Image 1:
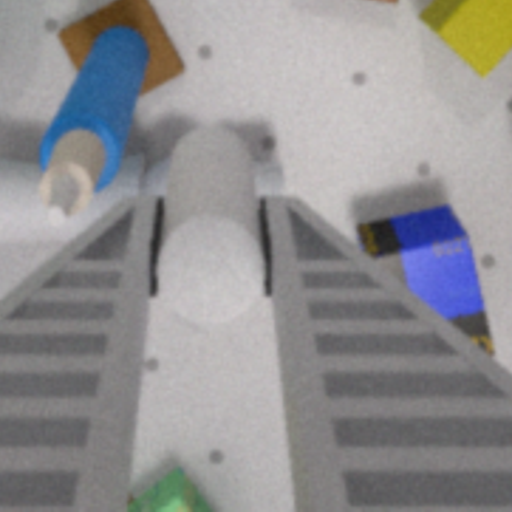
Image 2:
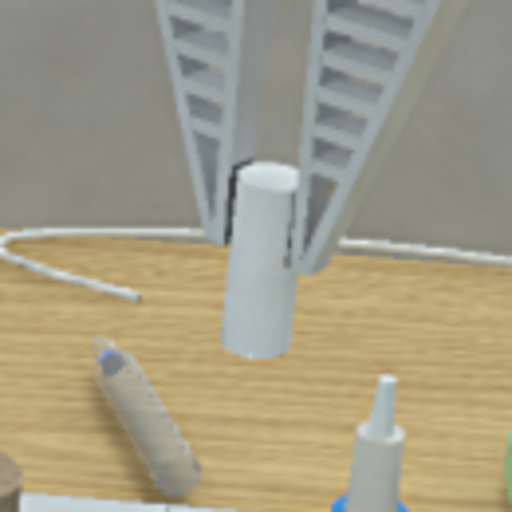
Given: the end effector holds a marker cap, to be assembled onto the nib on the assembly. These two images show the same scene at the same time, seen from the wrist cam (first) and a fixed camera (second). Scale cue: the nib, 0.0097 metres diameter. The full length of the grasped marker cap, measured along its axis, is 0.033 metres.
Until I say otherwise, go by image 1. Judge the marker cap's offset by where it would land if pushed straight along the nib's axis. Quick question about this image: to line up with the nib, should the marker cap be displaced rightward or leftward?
It should be displaced leftward.

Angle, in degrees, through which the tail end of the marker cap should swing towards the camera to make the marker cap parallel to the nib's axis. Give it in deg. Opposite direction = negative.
1

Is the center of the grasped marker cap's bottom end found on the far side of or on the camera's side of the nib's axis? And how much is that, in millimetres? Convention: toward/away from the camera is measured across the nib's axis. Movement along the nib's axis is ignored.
12.8 mm to the camera's side

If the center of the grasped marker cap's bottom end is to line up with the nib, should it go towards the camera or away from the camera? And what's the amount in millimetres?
12.8 mm away

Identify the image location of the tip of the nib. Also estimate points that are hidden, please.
(55, 216)

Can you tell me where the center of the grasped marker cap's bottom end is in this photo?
(211, 167)

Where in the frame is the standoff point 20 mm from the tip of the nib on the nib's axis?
(30, 277)

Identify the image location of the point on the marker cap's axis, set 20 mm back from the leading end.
(211, 223)

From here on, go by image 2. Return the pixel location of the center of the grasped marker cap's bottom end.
(254, 344)

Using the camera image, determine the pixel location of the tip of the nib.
(387, 379)

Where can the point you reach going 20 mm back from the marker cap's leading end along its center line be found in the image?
(266, 243)

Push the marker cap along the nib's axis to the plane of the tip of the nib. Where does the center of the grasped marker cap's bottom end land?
(254, 350)

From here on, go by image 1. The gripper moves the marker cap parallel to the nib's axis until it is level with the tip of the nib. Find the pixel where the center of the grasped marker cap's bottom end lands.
(211, 164)
